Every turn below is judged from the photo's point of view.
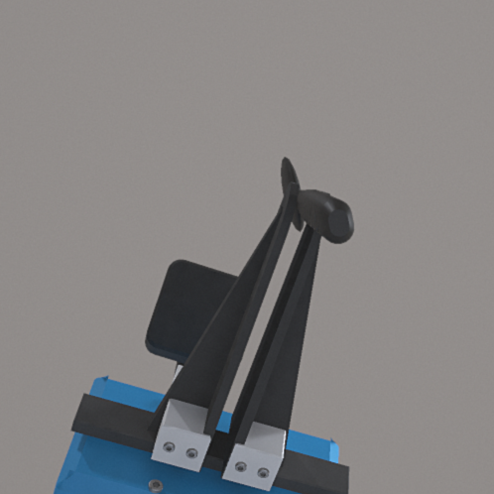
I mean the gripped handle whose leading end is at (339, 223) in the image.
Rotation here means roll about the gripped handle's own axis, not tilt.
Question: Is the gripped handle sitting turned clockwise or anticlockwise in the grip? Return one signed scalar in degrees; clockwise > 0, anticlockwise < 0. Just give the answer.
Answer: -28.4
